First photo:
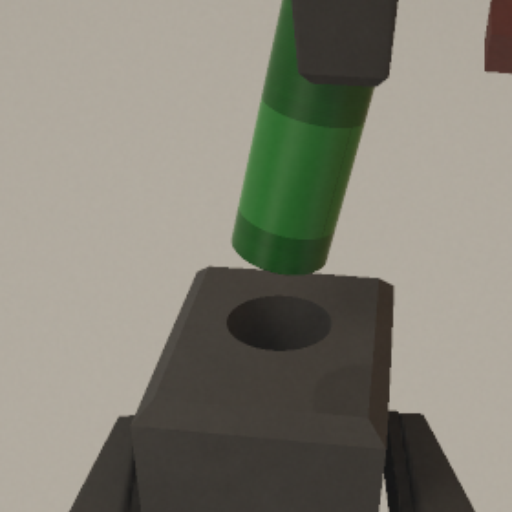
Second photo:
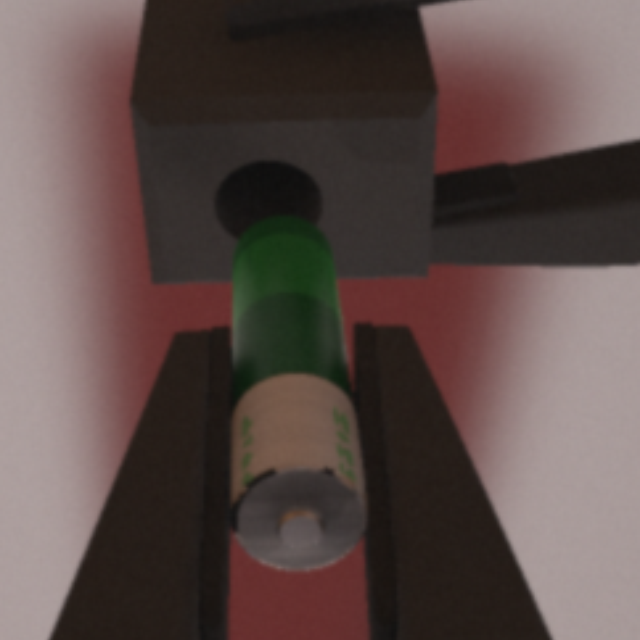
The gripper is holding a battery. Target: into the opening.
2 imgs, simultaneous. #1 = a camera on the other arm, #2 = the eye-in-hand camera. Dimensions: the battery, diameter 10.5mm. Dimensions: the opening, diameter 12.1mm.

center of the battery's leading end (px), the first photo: [278, 251]
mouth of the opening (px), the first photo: [279, 321]
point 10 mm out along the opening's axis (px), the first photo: [279, 243]
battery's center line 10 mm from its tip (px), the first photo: [298, 168]
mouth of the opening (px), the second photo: [268, 205]
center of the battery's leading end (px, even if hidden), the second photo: [282, 259]
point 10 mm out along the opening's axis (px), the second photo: [269, 261]
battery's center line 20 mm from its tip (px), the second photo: [289, 357]
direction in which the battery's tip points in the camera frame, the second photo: [0.03, -0.53, 0.85]
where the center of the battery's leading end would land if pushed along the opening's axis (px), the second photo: [281, 204]
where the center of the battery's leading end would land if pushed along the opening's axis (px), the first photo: [278, 328]

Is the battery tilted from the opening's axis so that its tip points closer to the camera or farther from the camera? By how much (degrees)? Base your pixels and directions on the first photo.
3° farther

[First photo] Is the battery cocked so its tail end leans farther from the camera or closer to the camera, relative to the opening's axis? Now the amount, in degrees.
3° closer

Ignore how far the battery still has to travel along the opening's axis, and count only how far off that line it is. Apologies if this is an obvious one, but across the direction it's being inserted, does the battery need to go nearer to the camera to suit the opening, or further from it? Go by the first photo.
further

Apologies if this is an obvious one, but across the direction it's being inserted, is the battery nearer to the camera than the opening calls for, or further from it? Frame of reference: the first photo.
nearer

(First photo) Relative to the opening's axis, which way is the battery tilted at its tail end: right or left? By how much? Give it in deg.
12° right

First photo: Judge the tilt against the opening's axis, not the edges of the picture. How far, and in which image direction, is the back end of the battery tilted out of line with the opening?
12° to the right

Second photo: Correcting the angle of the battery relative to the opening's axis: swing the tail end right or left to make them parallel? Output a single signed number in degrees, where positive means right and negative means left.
-1
